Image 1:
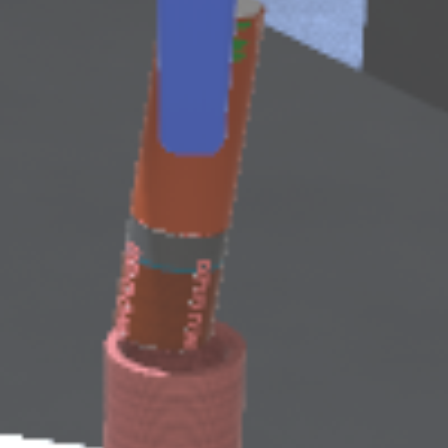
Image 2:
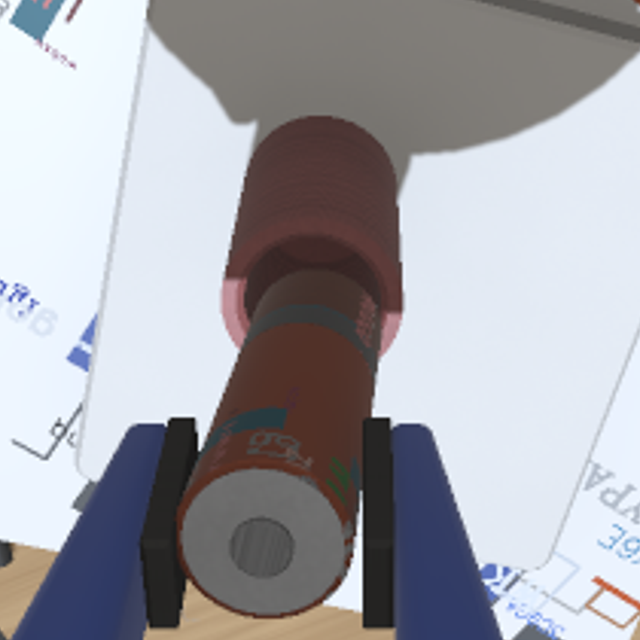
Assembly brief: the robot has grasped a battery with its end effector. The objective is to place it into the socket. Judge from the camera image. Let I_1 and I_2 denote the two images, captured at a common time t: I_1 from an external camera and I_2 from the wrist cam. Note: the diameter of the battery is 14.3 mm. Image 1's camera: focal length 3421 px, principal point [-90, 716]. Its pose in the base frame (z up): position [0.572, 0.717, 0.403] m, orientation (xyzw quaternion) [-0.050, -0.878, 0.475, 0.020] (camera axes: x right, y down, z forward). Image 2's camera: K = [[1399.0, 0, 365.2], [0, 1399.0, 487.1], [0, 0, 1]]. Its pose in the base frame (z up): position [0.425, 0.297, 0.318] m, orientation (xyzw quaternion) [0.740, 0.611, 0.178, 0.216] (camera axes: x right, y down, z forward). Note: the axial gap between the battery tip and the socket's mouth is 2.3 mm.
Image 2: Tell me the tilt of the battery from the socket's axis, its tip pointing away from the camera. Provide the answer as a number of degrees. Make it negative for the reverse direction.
6

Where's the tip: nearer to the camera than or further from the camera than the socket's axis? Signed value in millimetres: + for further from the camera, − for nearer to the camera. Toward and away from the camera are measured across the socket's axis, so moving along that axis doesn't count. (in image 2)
2.0

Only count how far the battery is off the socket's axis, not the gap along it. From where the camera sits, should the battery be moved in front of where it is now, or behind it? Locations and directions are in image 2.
in front
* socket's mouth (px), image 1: [175, 344]
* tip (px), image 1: [162, 332]
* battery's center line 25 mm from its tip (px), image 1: [187, 170]
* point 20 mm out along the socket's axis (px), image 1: [179, 218]
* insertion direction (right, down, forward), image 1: [0.01, 0.84, 0.55]
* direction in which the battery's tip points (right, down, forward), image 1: [-0.11, 0.86, 0.51]
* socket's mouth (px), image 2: [312, 304]
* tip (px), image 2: [317, 330]
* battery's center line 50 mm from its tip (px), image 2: [263, 543]
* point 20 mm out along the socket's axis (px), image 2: [305, 390]
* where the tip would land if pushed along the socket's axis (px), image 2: [318, 321]
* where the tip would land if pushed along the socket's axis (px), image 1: [161, 346]
